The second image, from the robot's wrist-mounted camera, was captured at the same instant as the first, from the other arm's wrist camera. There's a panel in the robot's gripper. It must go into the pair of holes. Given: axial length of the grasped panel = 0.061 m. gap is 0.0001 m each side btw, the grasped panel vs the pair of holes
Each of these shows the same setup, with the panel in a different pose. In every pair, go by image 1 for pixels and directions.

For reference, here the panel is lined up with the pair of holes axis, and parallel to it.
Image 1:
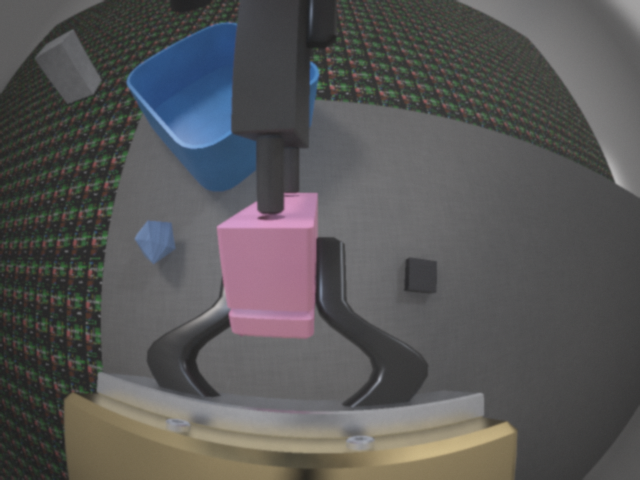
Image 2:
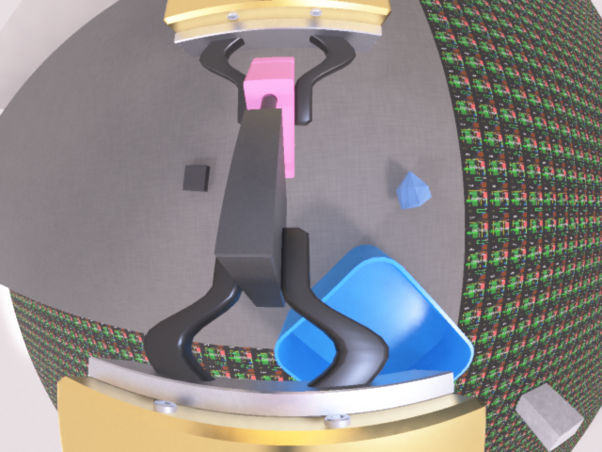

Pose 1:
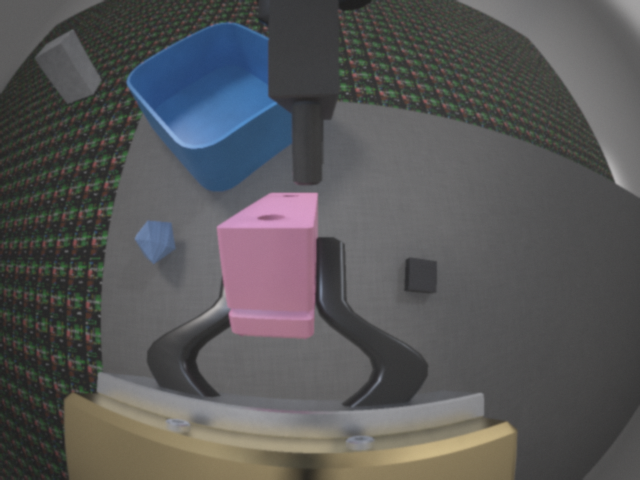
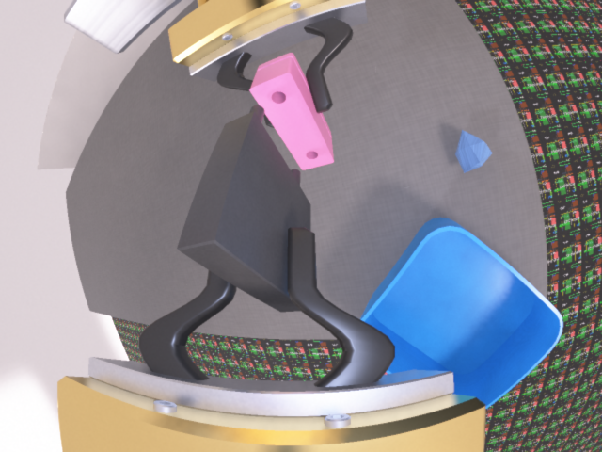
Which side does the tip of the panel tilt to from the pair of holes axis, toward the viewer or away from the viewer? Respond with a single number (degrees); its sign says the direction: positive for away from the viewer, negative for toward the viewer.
5
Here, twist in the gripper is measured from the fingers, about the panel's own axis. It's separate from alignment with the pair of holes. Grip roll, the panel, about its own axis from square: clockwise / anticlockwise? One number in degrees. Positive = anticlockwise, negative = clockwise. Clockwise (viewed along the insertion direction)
23
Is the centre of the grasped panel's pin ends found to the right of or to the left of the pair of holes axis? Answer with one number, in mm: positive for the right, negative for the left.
7.4
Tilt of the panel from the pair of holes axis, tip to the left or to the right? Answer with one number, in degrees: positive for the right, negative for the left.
2
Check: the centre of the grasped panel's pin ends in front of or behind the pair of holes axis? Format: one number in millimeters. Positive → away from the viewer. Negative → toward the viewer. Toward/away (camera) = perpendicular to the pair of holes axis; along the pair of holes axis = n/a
-2.4

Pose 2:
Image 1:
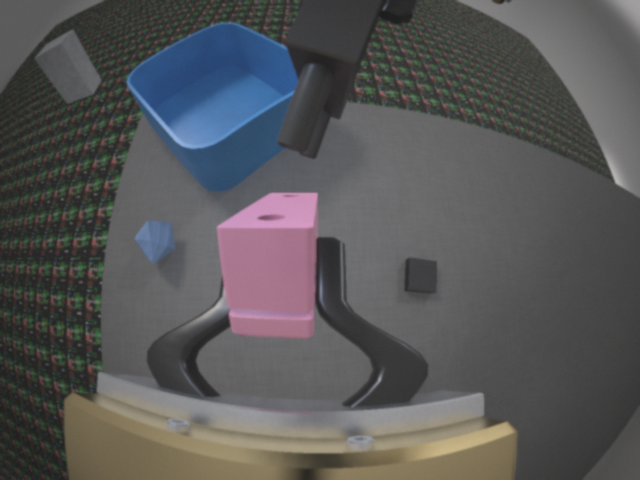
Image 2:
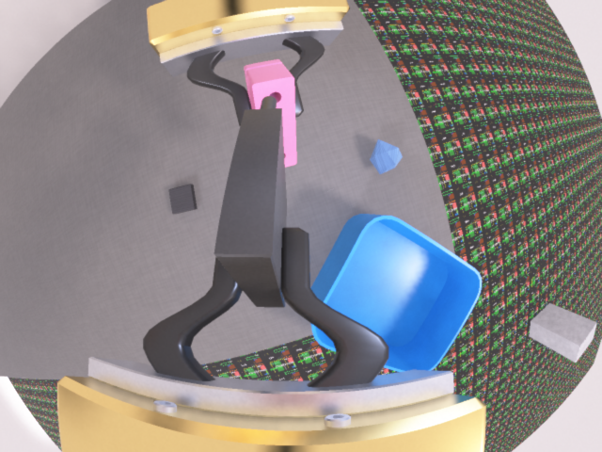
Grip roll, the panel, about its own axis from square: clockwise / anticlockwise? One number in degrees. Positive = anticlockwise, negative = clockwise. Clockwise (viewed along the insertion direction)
0
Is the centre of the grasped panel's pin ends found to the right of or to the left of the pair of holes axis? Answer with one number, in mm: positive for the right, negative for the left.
4.4
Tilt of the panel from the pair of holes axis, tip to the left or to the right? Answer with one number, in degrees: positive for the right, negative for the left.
-18
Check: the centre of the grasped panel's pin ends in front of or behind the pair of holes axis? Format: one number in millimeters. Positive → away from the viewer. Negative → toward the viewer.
-7.1

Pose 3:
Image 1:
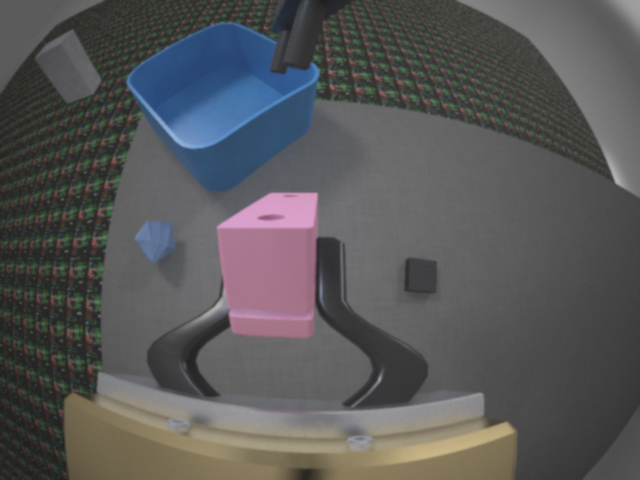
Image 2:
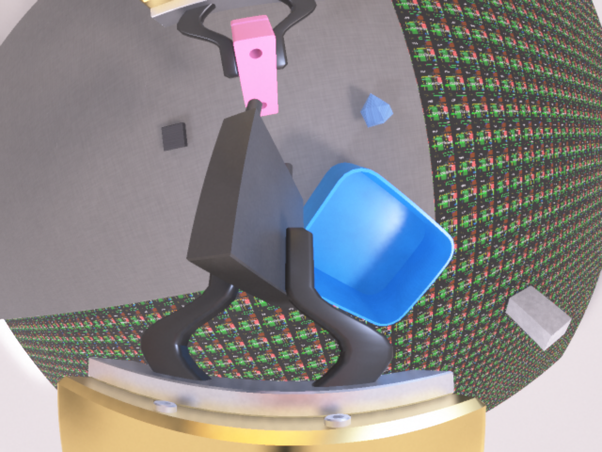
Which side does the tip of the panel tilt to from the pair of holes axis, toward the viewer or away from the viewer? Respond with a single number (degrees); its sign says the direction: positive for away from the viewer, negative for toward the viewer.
17
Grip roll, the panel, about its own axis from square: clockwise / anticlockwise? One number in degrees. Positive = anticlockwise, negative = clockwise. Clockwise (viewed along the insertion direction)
17
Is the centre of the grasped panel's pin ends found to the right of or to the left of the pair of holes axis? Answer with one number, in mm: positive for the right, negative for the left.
-0.1
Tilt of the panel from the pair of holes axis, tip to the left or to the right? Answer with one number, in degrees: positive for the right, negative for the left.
-11
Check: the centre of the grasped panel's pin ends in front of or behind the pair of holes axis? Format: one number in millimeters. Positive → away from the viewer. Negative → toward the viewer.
0.0

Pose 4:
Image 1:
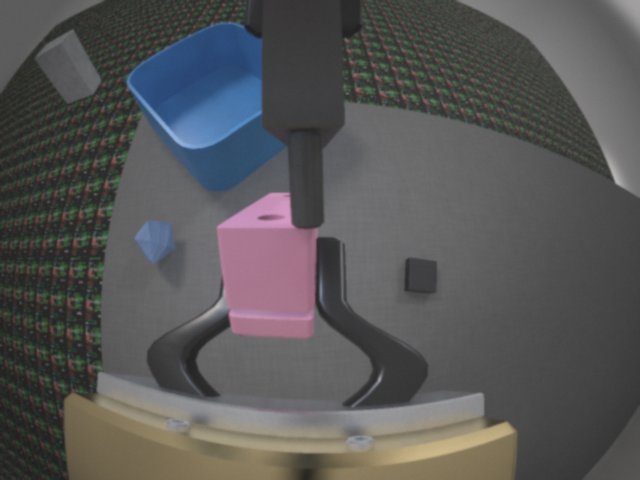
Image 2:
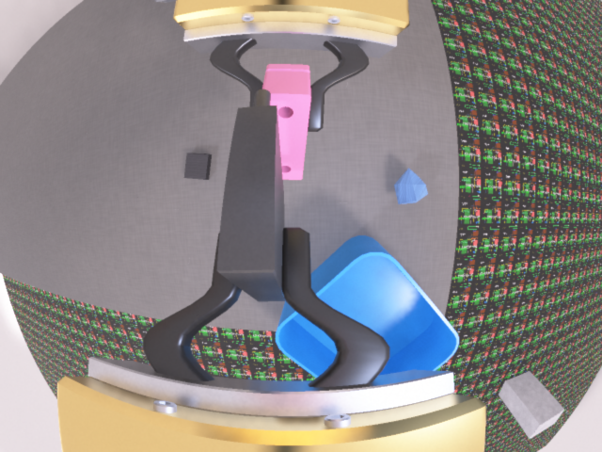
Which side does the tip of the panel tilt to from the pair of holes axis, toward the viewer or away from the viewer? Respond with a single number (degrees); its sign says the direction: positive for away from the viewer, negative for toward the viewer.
0
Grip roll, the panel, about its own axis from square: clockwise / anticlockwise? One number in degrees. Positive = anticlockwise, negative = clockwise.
0
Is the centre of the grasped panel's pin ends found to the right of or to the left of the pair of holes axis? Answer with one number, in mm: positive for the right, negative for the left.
6.1
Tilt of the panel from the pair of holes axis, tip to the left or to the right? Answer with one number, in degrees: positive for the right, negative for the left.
2
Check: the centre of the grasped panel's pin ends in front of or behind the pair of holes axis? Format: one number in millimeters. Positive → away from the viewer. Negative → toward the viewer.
-9.2

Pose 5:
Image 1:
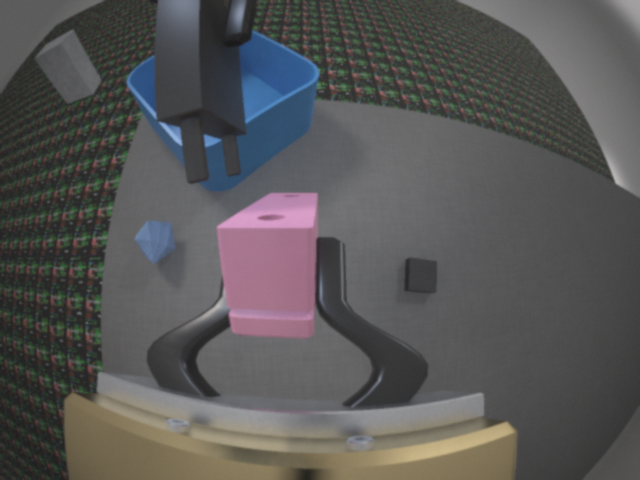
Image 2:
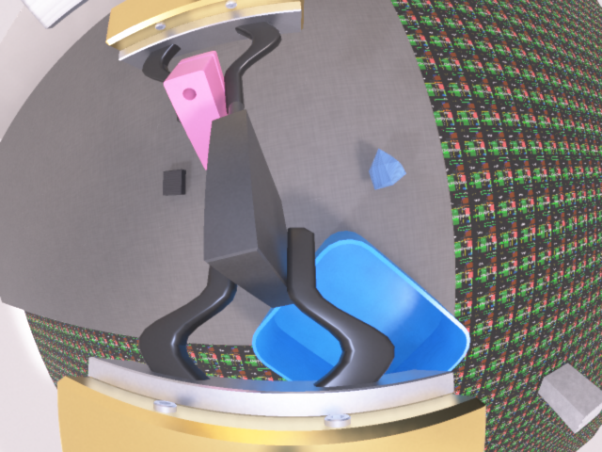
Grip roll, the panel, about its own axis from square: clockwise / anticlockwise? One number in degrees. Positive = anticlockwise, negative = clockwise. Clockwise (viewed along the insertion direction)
10
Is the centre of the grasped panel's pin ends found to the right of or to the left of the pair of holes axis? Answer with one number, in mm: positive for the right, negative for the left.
-17.6
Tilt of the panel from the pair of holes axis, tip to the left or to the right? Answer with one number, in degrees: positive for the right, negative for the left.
7
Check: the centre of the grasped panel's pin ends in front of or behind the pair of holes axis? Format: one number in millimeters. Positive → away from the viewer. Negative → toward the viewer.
11.3
